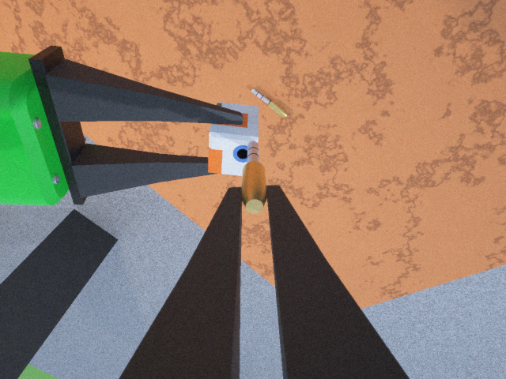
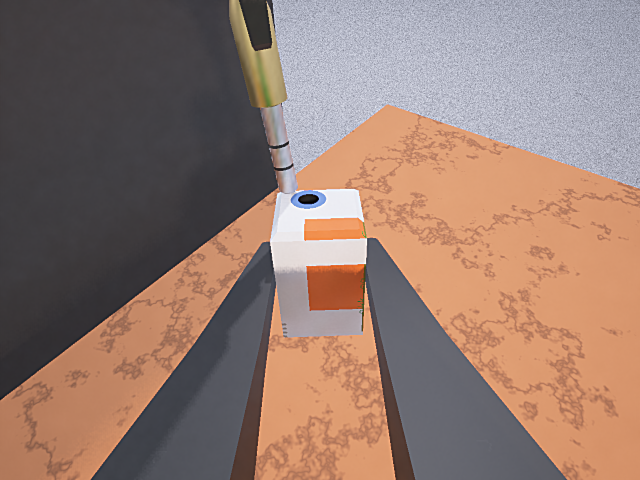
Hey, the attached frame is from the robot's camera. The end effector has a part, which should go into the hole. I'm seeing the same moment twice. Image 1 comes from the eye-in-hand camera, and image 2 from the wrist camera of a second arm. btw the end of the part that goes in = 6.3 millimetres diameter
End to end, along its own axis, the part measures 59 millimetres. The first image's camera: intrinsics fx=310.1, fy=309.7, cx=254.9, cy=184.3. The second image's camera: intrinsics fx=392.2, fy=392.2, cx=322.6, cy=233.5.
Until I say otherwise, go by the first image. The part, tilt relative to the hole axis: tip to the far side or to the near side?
far side
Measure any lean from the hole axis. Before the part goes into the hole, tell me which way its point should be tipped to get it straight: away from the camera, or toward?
Toward
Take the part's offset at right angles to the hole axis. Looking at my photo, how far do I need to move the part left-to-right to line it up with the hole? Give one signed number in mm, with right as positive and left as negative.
-5.6 mm
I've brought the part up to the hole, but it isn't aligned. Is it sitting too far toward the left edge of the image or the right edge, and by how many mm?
The right edge, 5.6 mm
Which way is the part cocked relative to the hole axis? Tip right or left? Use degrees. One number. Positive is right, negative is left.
-1
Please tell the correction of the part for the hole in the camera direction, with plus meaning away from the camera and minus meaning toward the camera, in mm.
+6.2 mm
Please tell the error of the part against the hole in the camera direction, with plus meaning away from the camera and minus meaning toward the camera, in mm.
-6.2 mm
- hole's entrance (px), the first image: (242,153)
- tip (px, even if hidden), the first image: (253,145)
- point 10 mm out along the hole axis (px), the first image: (242,163)
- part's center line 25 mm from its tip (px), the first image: (253,166)
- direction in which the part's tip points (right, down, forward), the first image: [-0.02, -0.52, 0.86]
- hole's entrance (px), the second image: (308,199)
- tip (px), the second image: (289,190)
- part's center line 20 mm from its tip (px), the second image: (276,133)
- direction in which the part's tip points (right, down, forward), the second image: [0.14, 0.81, 0.58]
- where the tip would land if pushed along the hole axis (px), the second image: (289,192)
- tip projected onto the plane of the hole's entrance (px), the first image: (253,145)
